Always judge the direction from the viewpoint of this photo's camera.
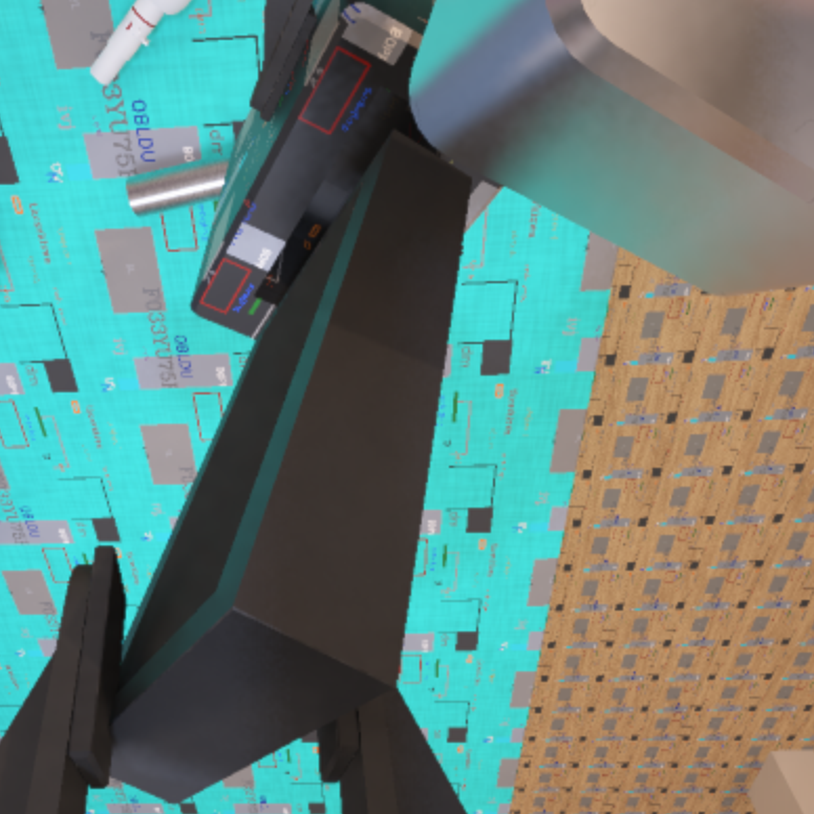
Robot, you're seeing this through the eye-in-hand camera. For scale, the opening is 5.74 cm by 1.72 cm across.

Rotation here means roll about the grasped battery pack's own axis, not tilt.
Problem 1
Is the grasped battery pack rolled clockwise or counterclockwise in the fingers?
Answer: Clockwise
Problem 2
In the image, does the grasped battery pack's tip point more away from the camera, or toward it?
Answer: Away
